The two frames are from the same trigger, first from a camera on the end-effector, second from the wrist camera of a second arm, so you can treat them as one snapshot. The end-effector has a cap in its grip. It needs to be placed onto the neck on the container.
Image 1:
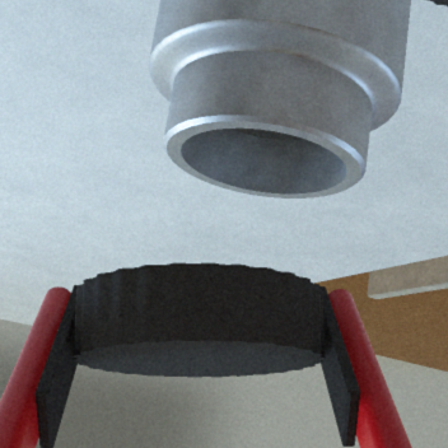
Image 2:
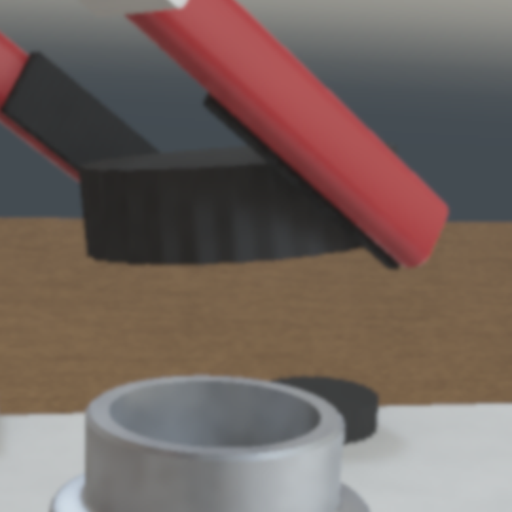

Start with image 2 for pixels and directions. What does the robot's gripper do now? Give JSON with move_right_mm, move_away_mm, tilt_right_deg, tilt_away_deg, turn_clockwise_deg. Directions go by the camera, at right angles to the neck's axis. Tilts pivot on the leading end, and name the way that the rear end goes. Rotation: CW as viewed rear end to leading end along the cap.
{"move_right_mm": -3.5, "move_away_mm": 8.3, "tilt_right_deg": 7, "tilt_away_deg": -5, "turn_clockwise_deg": 0}
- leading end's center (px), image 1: (200, 295)
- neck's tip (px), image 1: (263, 164)
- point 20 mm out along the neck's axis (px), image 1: (250, 255)
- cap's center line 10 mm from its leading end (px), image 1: (200, 345)
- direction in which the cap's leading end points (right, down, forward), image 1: [-0.01, -0.97, 0.25]
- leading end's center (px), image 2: (244, 243)
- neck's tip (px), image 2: (215, 412)
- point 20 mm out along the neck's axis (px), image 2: (219, 293)
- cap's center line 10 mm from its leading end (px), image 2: (239, 176)
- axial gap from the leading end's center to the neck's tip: 30.1 mm
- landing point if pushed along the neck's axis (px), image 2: (236, 429)
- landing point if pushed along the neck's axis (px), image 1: (223, 153)
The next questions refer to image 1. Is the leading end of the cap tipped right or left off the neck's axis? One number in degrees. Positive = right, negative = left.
-8
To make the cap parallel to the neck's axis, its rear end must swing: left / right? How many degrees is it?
8° left
